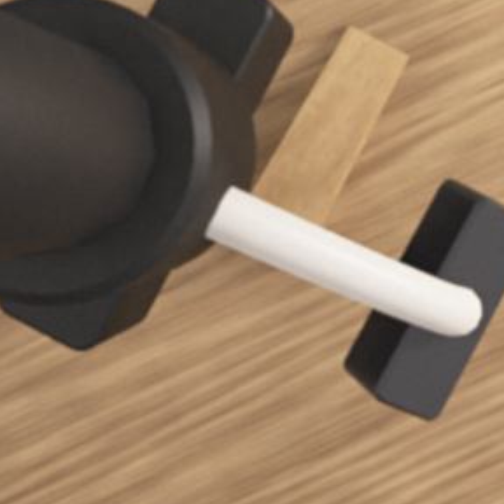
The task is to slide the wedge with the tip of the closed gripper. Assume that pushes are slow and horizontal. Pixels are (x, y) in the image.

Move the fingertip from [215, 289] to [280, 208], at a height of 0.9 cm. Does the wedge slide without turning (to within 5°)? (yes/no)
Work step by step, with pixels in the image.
In the image, it goes mostly up.
The center of mass is at [307, 172].
The push's line passes through the center of mass.
Pushing up, through the center of mass, slides it with almost no turn.
Answer: yes
